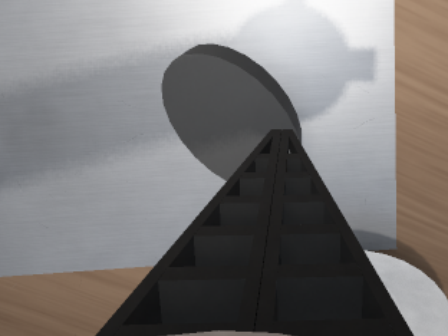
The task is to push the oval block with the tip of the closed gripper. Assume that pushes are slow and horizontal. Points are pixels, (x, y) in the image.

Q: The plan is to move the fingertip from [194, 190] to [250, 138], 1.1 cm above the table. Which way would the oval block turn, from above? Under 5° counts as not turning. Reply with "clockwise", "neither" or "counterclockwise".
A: counterclockwise
